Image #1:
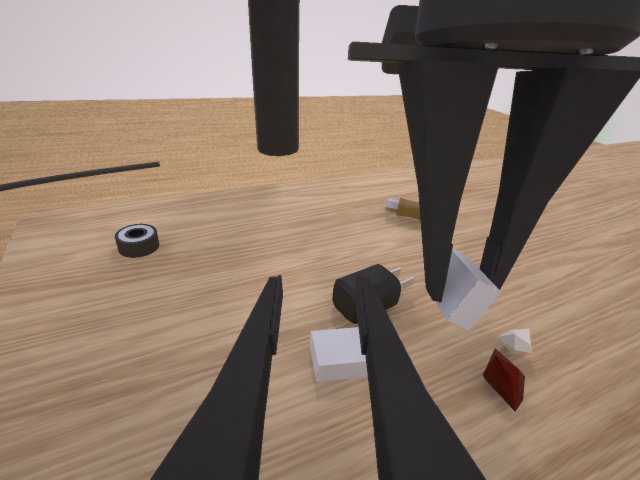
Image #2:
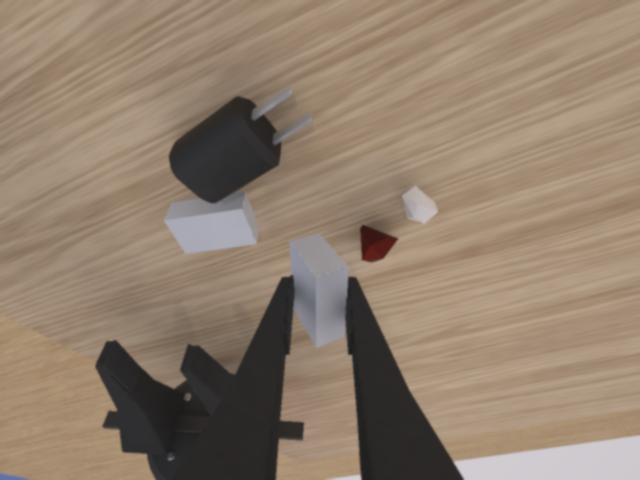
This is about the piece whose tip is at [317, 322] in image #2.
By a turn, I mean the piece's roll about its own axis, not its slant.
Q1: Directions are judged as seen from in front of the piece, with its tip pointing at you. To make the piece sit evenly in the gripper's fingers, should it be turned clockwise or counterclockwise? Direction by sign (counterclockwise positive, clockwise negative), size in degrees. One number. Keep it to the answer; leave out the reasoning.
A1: +26
